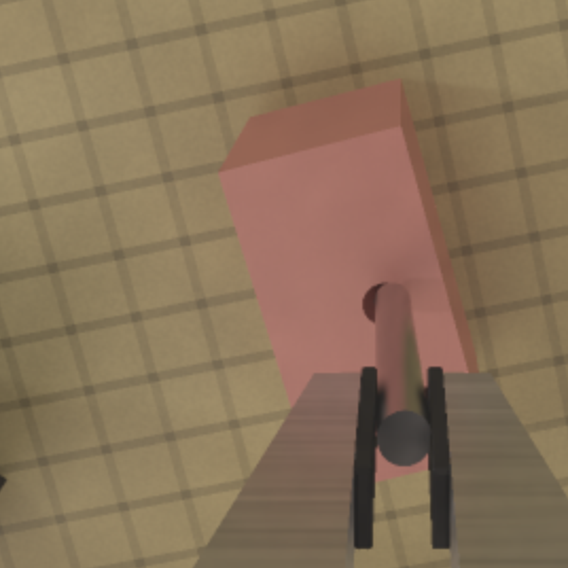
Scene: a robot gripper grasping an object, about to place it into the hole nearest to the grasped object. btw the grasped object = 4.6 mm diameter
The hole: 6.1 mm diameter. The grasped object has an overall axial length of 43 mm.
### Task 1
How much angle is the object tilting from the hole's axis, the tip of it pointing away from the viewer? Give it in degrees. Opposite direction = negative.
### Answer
12
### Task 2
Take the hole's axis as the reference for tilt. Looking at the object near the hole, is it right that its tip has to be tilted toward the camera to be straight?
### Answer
Yes
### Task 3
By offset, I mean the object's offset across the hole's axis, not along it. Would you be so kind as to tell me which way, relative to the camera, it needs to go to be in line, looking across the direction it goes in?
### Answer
Away from the camera
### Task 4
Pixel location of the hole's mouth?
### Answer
(385, 304)
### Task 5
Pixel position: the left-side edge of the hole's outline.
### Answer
(362, 303)
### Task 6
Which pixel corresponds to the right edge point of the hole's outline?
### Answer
(408, 305)
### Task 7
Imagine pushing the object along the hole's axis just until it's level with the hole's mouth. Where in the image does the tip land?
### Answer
(392, 291)
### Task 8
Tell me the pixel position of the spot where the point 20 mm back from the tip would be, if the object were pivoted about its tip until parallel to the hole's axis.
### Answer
(390, 385)
